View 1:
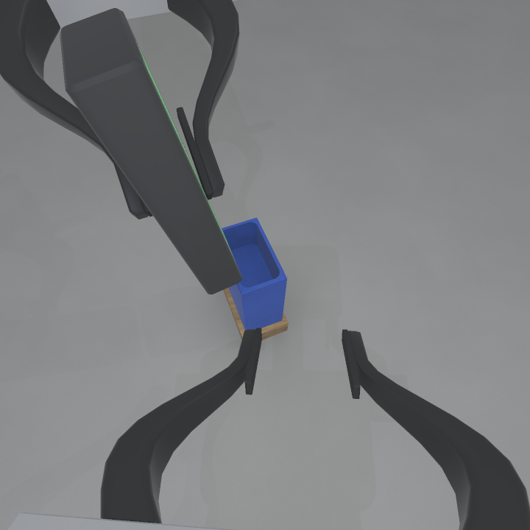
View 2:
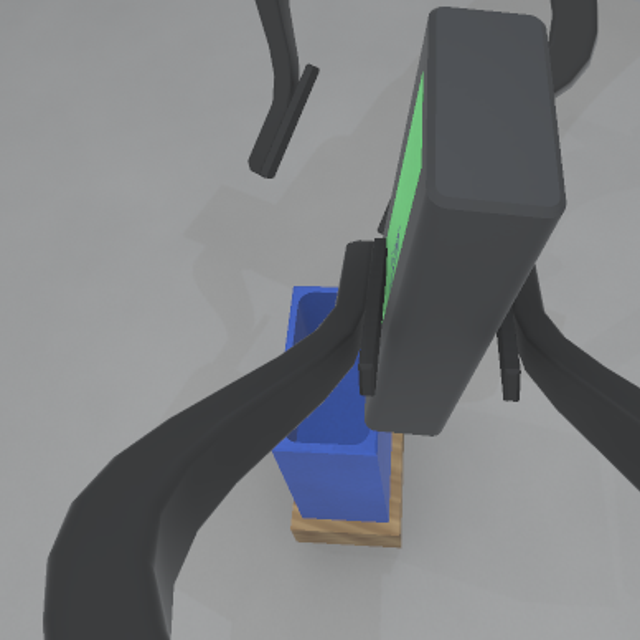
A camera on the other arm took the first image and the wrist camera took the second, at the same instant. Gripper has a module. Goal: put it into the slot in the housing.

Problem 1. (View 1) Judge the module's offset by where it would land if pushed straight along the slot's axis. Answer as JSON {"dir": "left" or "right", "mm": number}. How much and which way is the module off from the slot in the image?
{"dir": "left", "mm": 15.0}
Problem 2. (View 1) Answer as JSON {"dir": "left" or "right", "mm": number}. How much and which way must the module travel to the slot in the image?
{"dir": "right", "mm": 15.0}
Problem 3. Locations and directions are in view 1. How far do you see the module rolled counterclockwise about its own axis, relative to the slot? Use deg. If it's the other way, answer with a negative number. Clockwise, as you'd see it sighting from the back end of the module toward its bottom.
0
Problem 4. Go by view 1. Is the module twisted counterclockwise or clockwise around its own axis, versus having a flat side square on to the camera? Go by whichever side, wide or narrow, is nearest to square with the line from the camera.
clockwise
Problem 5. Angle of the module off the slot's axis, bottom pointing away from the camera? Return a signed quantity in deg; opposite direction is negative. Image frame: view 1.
-2
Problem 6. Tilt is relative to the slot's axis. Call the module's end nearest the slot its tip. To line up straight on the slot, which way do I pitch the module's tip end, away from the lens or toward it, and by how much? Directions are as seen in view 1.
Away from the lens, 2°
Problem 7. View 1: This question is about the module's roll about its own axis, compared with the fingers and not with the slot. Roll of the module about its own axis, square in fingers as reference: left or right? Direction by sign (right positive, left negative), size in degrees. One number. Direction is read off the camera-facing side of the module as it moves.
0
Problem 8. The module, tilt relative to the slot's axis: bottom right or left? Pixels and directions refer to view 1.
right
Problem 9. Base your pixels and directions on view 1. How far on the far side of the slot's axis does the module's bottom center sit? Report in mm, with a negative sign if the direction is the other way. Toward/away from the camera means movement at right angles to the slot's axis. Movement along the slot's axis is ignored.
-3.7
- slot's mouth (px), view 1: (249, 252)
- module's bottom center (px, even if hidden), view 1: (215, 261)
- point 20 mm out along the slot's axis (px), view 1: (247, 224)
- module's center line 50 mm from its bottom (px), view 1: (167, 173)
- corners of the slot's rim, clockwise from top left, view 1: (219, 231), (254, 220), (282, 276), (243, 289)
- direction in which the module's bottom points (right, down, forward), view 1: [0.17, 0.51, 0.84]
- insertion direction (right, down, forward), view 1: [0.00, 0.52, 0.86]
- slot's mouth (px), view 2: (331, 363)
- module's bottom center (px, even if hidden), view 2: (405, 356)
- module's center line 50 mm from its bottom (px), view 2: (443, 242)
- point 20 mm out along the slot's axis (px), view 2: (321, 318)
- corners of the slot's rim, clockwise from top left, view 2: (299, 291), (377, 293), (369, 445), (280, 441)
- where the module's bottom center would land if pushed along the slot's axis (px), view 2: (405, 363)
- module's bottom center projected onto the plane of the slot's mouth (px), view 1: (216, 264)
